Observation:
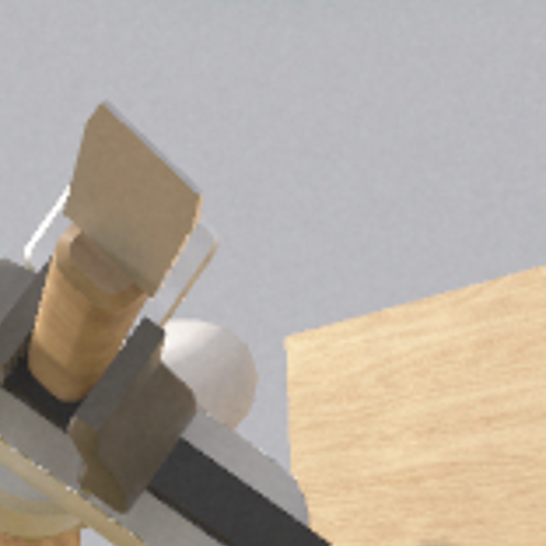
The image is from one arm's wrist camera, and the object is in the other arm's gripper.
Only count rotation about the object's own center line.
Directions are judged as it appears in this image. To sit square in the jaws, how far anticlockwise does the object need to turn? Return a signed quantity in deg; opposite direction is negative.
9

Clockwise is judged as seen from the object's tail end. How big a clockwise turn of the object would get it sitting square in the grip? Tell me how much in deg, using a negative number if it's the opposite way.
9

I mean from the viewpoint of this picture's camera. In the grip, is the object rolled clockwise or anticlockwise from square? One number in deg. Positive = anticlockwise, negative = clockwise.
-9

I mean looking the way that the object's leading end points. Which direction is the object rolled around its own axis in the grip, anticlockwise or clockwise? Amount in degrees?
Anticlockwise, 9 deg
